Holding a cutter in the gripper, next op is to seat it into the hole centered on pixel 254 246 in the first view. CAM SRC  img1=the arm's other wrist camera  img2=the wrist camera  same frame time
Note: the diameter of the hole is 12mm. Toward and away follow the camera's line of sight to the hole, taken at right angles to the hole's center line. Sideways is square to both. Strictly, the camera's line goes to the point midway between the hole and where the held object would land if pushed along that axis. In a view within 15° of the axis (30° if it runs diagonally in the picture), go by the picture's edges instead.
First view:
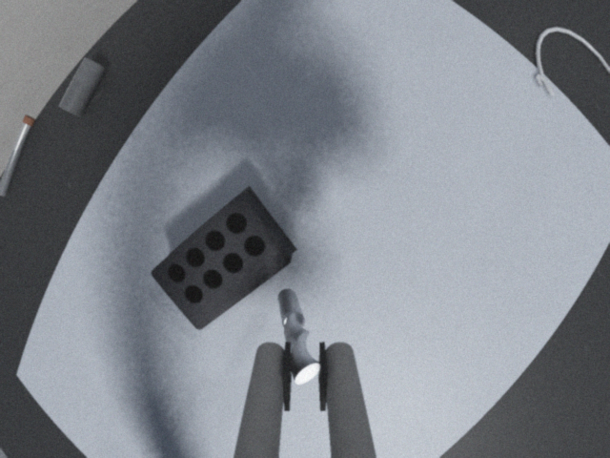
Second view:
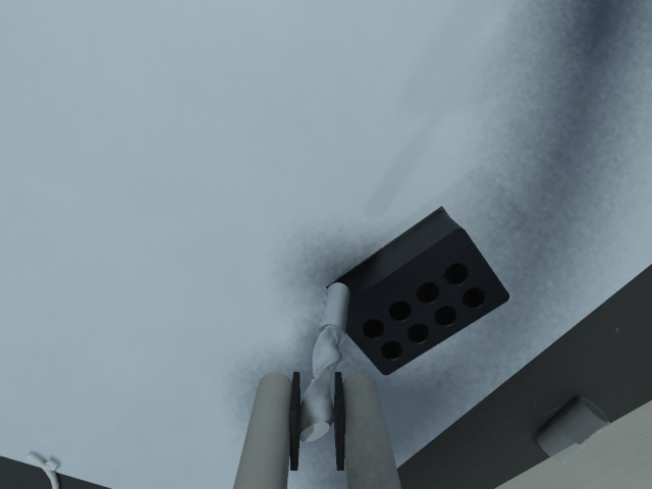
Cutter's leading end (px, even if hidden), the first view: (287, 296)
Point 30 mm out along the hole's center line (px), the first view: (245, 257)
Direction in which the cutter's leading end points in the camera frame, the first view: [-0.13, -0.13, 0.98]
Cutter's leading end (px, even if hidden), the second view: (338, 291)
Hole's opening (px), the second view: (373, 329)
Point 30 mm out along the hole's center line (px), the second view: (382, 364)
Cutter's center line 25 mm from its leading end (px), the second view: (333, 319)
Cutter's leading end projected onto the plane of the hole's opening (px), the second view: (337, 282)
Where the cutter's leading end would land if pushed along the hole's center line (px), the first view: (288, 291)
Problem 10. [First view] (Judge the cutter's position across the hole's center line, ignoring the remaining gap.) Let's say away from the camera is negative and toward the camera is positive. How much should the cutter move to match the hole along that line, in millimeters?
+19.1 mm
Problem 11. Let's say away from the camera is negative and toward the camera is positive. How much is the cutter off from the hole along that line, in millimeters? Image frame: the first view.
-19.1 mm
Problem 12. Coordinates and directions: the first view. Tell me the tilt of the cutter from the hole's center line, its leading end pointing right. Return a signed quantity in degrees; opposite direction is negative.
-7
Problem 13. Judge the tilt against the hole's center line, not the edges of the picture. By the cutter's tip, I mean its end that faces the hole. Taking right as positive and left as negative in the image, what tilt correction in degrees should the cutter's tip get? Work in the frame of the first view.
7°
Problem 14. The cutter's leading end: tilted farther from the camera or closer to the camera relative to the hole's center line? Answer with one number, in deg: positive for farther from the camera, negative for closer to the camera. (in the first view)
4
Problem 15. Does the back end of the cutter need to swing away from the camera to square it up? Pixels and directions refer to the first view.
Yes
